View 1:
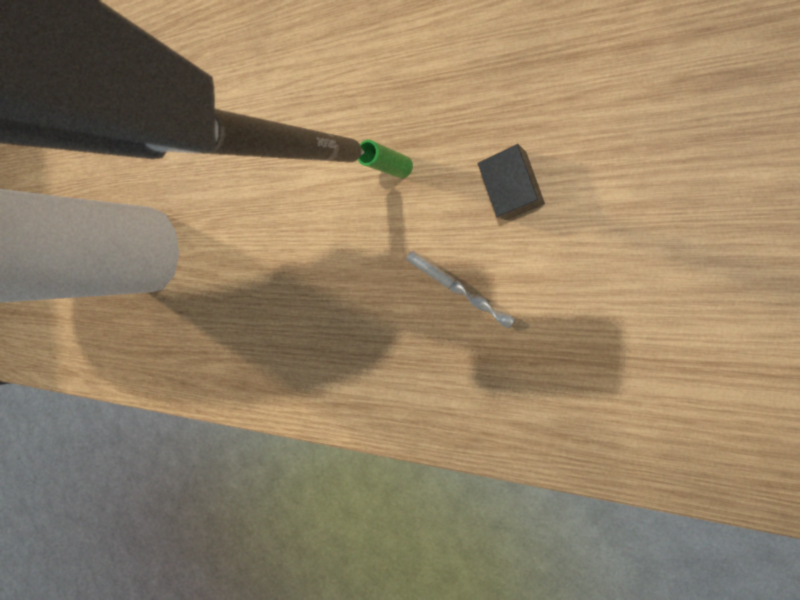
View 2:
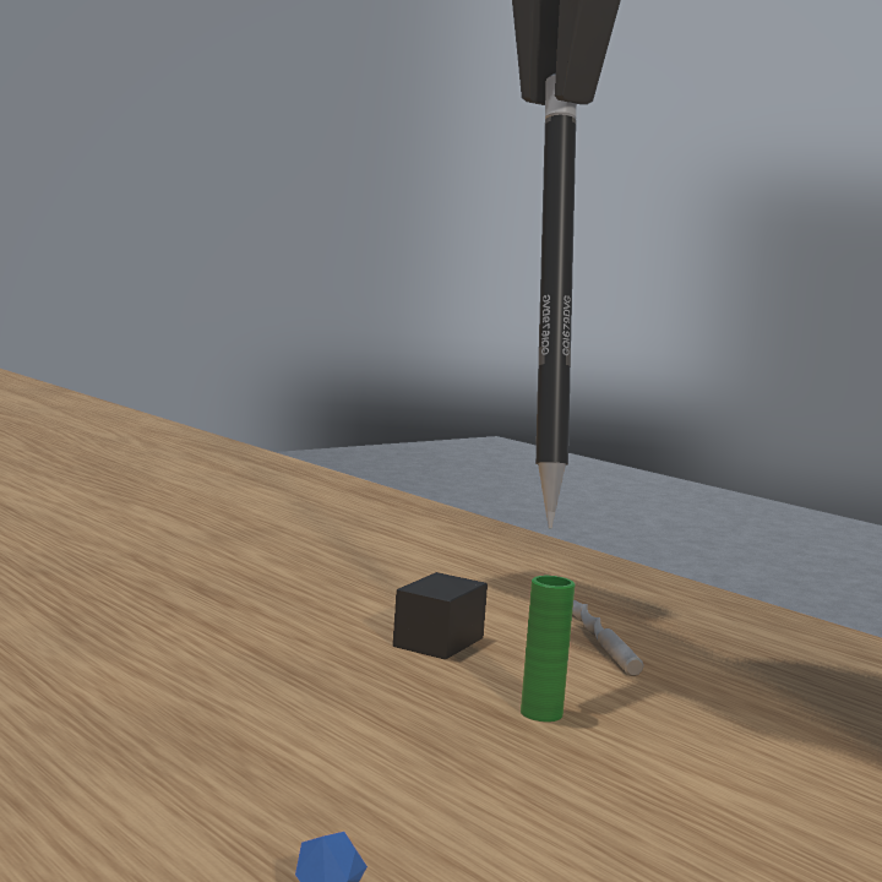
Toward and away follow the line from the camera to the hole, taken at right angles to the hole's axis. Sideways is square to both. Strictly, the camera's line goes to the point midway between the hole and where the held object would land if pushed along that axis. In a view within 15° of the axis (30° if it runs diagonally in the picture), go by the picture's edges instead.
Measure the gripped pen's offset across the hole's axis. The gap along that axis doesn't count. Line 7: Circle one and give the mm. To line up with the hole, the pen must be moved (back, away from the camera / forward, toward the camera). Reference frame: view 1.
Back, away from the camera, 7.1 mm
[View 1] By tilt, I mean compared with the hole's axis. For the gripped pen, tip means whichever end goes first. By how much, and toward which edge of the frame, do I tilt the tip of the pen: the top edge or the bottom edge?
4° toward the bottom edge
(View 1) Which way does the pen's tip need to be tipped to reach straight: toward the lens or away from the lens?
Toward the lens, by 17°.
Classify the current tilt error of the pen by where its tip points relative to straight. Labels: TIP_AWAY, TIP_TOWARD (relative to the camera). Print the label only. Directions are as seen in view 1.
TIP_AWAY
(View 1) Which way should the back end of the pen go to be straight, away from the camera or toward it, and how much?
Away from the camera, 17 degrees.
